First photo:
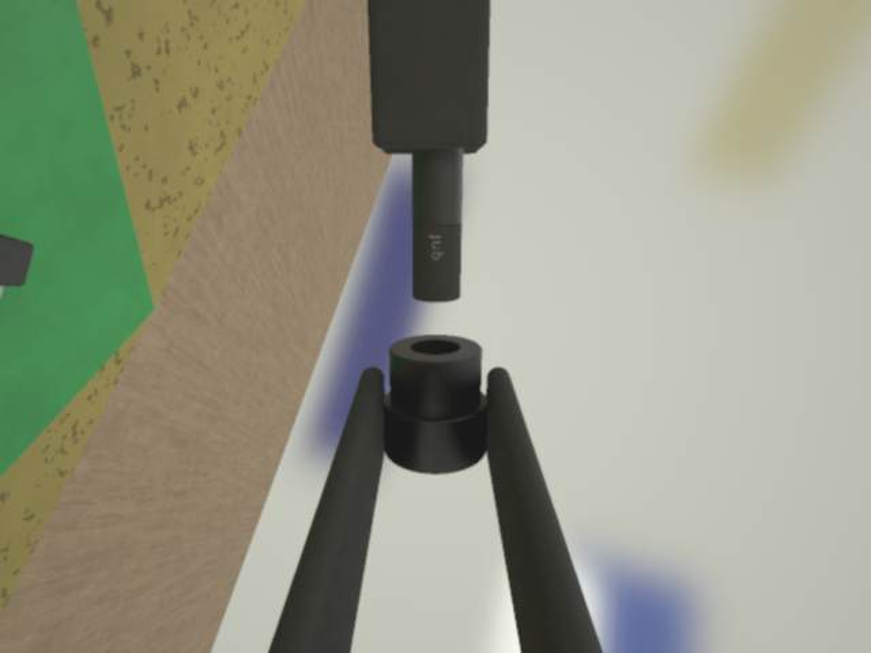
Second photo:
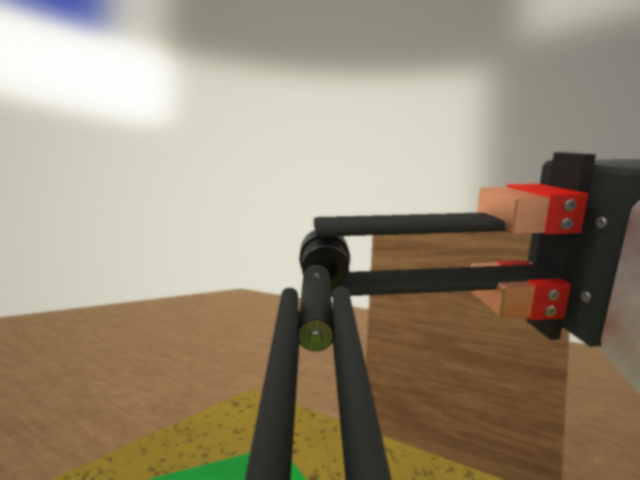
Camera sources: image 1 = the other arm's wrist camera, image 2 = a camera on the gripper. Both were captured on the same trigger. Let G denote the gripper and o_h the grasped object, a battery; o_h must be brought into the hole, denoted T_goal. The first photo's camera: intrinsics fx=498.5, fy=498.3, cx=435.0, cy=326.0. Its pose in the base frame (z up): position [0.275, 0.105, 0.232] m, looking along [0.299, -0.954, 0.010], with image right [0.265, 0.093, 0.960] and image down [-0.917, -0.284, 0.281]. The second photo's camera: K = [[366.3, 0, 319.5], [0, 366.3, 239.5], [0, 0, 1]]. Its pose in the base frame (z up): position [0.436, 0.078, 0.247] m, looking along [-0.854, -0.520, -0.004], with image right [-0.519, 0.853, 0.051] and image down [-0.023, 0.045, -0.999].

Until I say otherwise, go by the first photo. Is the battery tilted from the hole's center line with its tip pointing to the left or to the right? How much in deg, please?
0°
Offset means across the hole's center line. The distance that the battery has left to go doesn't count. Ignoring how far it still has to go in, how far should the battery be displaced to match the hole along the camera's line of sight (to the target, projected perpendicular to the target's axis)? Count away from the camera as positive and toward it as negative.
-3.9 mm
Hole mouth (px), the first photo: [435, 346]
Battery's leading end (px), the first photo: [436, 298]
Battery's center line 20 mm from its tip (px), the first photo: [437, 203]
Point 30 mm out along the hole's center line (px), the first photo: [435, 203]
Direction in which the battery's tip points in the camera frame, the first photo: [-0.01, 0.97, 0.25]
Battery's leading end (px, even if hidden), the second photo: [316, 277]
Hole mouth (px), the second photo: [325, 268]
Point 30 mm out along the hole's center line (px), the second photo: [328, 299]
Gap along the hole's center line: 0.0099 m
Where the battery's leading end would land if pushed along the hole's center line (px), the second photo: [316, 268]
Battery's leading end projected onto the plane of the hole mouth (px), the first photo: [436, 341]
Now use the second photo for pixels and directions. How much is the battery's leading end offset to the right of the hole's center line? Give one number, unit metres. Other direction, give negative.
-0.0039
